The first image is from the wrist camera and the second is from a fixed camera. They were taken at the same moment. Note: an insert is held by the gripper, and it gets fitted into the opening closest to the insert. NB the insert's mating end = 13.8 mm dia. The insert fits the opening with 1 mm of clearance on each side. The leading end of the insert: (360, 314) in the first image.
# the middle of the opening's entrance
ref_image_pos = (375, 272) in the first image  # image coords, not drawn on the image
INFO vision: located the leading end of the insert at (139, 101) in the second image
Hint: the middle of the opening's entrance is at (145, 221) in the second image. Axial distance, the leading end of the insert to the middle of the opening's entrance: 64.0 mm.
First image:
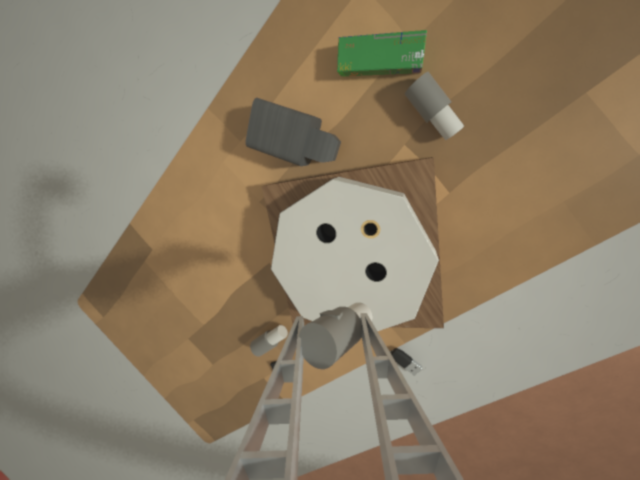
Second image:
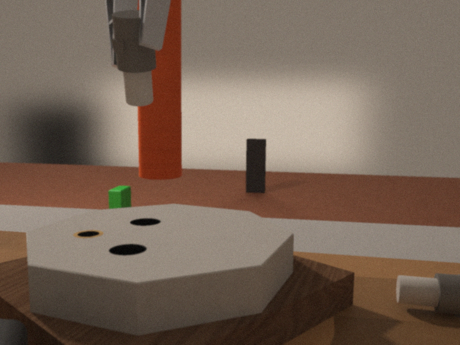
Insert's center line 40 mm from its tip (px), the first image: (321, 342)
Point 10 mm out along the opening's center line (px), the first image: (374, 277)
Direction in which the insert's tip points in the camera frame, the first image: [0.54, -0.07, 0.84]
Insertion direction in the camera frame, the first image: [0.29, -0.30, 0.91]
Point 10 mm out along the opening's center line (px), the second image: (145, 203)
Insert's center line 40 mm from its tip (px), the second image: (133, 21)
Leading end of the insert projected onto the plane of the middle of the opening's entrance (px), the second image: (142, 223)
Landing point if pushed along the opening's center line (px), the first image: (373, 268)

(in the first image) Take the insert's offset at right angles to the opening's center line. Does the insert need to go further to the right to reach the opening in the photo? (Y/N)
Y

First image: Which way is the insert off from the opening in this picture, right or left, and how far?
Left, 2.6 mm

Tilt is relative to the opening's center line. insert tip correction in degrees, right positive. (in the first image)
-18

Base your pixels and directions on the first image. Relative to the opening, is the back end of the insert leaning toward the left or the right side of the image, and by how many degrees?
Toward the left side, 18 degrees

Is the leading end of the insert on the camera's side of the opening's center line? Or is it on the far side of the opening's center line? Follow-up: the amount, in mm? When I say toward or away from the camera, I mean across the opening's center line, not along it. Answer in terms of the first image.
Camera's side, 2.6 mm

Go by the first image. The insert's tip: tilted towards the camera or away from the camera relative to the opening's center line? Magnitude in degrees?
Away, 9 deg

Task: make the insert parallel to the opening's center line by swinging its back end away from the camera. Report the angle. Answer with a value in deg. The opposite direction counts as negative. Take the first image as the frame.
+9

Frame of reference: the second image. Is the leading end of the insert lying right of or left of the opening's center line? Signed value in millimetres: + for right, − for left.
-1.8

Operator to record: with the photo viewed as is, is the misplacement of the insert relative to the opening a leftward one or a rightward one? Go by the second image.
Leftward
